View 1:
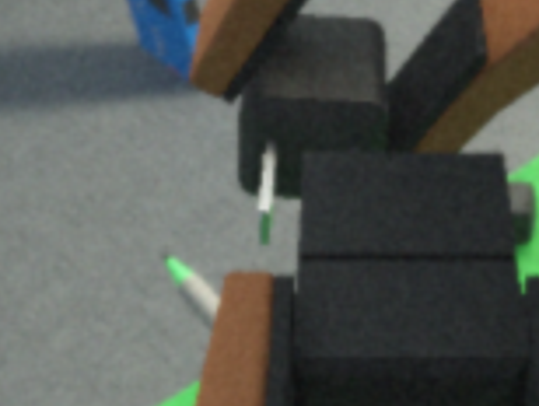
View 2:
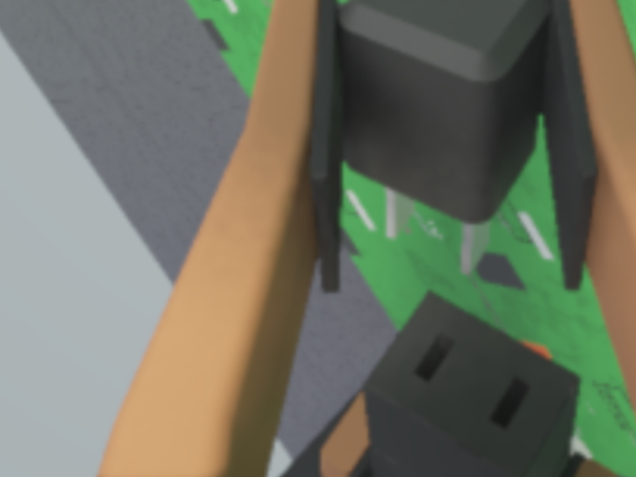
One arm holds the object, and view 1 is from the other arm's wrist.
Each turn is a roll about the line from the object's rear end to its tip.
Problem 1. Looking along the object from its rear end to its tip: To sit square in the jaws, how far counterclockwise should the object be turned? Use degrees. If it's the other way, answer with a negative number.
+30
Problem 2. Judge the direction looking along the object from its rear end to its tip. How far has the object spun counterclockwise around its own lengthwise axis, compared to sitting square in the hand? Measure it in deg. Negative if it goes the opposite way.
-30
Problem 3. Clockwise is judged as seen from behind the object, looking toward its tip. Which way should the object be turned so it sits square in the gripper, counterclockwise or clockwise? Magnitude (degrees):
30° counterclockwise
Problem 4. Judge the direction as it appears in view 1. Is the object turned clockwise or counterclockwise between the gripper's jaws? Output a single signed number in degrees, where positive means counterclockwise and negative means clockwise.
+30
